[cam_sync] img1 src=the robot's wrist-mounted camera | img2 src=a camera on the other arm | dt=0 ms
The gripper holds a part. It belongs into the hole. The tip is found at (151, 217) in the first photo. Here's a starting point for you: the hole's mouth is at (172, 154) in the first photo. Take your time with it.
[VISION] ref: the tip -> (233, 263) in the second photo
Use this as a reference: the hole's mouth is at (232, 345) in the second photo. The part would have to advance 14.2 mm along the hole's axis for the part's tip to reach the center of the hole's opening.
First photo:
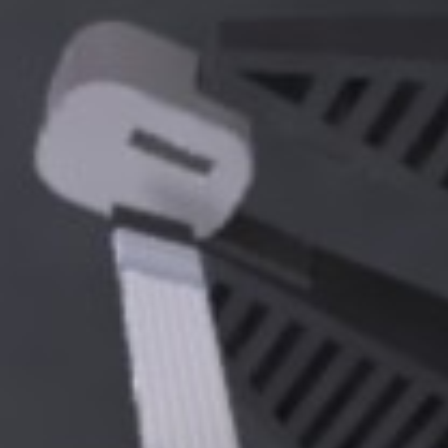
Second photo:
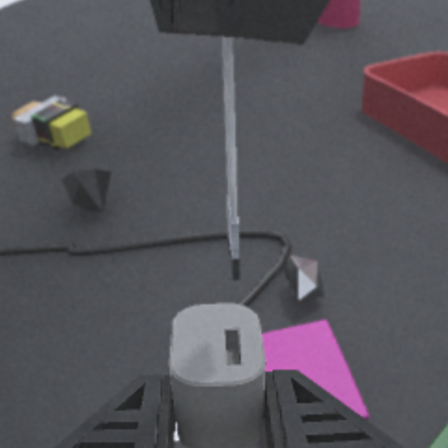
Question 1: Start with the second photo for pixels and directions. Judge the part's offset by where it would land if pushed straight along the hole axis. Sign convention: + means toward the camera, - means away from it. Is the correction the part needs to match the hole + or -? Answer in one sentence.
The correction is +.
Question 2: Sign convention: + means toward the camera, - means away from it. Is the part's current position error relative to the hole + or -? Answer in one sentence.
The error is -.
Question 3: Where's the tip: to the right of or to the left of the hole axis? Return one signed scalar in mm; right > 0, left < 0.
0.4
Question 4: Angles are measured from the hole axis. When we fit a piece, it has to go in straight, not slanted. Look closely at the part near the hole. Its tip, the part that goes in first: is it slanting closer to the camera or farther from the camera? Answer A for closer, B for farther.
B
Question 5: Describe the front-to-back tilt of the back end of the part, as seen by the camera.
Leaning toward the camera
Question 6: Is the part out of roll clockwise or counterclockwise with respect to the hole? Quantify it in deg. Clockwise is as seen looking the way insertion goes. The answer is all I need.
2° counterclockwise
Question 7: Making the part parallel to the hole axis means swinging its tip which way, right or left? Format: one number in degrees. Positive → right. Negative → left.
0
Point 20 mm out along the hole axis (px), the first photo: (168, 263)
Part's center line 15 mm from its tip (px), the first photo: (169, 321)
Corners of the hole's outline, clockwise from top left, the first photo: (136, 129), (216, 163), (207, 179), (127, 145)
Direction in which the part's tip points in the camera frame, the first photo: [-0.13, -0.72, 0.68]
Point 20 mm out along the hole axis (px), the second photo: (230, 236)
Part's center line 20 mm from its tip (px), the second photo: (230, 144)
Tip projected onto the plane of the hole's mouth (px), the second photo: (235, 338)
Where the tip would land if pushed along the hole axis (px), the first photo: (155, 143)
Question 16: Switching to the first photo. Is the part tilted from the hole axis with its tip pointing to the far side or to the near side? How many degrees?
4° to the near side
